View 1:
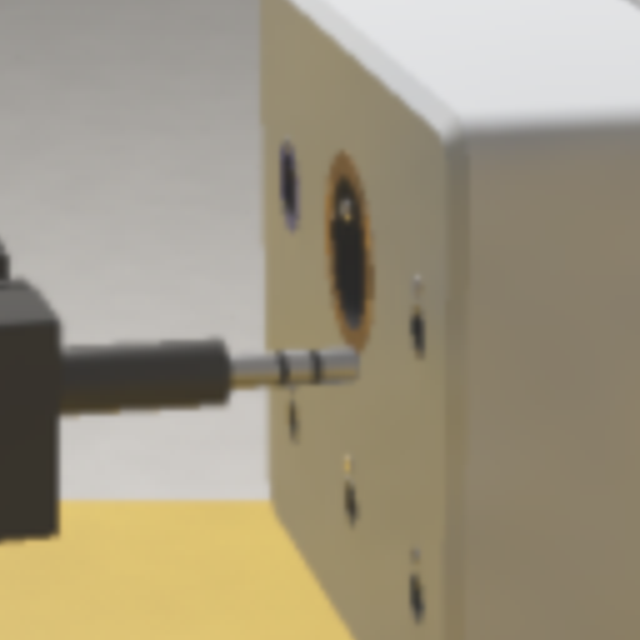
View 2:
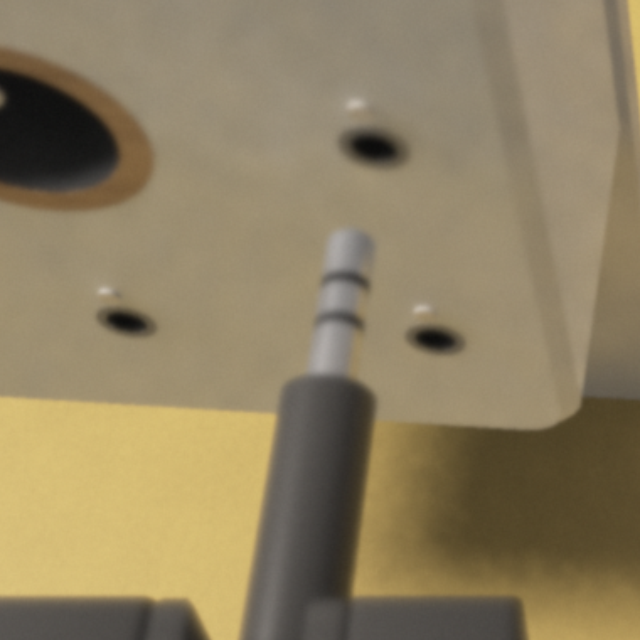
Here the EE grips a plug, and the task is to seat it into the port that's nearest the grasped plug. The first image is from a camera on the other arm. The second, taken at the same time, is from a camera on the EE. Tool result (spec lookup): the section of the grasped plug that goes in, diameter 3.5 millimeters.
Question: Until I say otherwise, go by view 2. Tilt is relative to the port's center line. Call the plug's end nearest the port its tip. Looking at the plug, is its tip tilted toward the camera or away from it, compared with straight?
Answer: away
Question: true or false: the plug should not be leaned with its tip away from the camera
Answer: true
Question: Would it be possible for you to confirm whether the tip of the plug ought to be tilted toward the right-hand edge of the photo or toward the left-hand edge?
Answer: It ought to be tilted toward the right-hand edge.
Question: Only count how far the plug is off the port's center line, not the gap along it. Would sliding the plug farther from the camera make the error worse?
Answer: Yes
